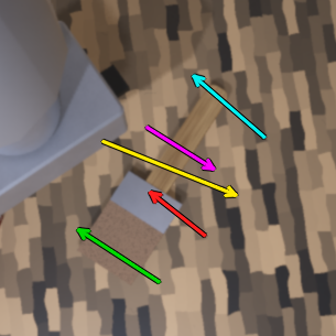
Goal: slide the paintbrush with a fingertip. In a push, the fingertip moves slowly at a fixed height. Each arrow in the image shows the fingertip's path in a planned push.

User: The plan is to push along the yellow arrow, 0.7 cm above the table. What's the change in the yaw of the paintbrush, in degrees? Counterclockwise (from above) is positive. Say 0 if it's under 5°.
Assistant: -46
